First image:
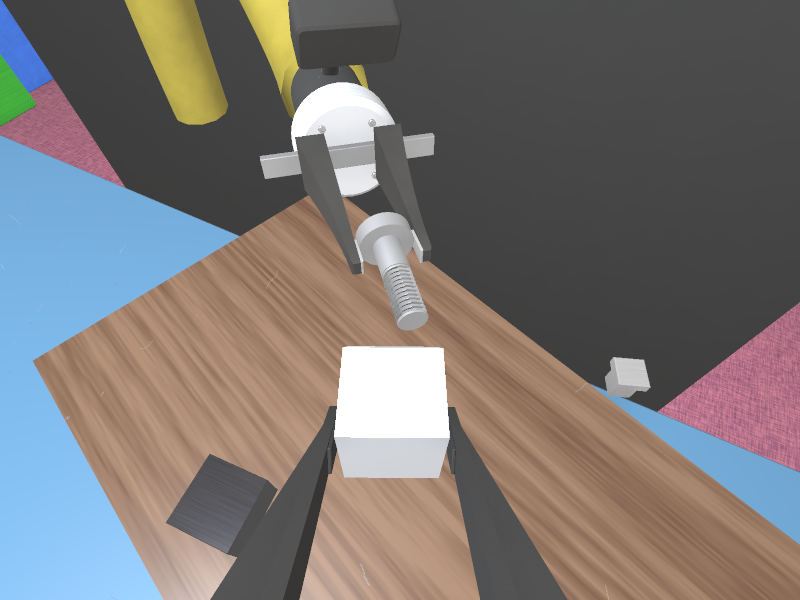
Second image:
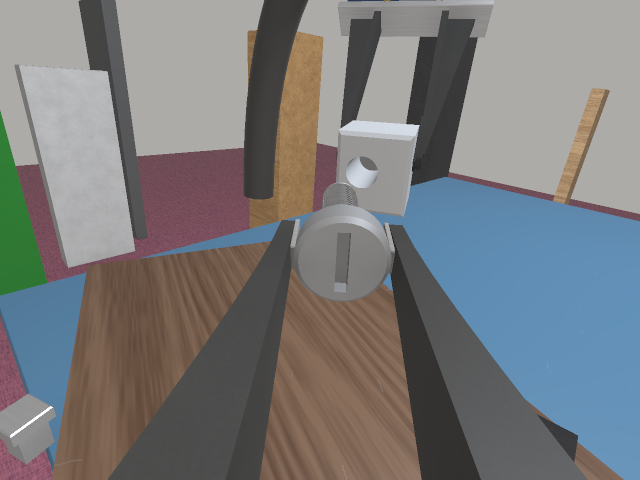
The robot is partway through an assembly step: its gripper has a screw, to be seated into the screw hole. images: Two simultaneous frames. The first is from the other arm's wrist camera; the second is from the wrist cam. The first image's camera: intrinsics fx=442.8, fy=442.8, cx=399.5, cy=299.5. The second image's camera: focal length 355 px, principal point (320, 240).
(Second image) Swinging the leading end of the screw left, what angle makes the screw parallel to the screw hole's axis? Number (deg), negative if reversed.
-15
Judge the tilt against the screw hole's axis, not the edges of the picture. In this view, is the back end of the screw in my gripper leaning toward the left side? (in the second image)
No
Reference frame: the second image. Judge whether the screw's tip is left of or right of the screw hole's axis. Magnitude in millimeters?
4.3 mm left
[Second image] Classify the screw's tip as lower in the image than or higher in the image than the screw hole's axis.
lower
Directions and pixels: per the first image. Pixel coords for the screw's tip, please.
(413, 321)
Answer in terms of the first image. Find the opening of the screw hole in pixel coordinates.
(405, 370)
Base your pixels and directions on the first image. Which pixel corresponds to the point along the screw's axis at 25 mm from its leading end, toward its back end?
(399, 281)
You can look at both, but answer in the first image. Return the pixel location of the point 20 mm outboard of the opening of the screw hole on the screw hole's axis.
(404, 331)
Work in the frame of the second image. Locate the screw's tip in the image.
(339, 197)
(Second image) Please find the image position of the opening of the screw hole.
(361, 172)
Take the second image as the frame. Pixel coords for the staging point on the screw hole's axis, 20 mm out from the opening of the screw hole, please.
(353, 183)
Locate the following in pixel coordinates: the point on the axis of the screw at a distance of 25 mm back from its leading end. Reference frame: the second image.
(340, 218)
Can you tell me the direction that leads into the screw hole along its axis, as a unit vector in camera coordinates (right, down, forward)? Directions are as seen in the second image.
[0.30, -0.43, 0.85]
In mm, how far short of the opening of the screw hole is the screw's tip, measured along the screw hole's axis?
28.9 mm
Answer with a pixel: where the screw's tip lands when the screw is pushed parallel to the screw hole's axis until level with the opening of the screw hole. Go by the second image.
(353, 180)
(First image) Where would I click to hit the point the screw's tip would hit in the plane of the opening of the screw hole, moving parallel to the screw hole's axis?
(414, 375)
